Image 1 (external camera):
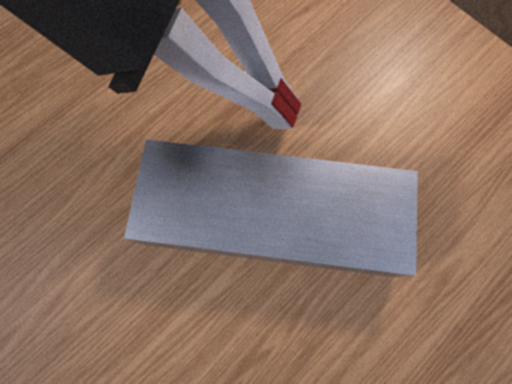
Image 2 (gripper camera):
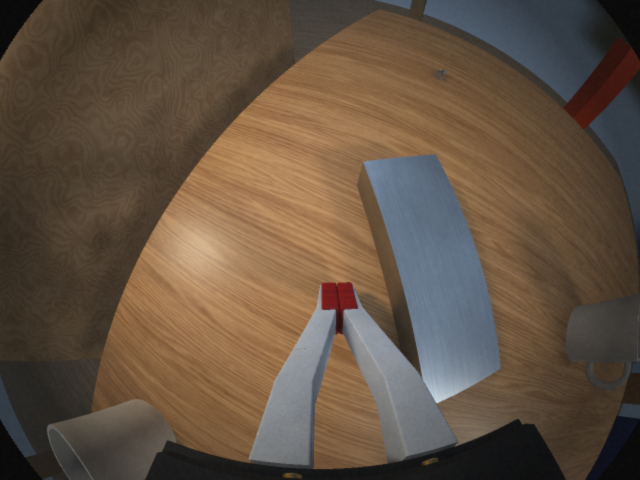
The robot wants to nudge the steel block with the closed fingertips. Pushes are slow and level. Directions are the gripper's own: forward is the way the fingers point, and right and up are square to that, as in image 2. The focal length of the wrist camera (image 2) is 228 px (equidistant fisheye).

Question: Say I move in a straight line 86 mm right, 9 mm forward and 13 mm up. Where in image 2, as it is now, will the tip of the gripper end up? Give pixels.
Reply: [448, 268]

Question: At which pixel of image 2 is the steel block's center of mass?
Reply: [432, 272]

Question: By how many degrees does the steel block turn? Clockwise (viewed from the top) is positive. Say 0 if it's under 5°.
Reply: 0

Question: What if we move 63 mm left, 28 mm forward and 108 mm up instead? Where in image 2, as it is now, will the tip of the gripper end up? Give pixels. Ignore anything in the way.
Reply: [244, 134]

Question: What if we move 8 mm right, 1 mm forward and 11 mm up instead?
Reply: [348, 280]
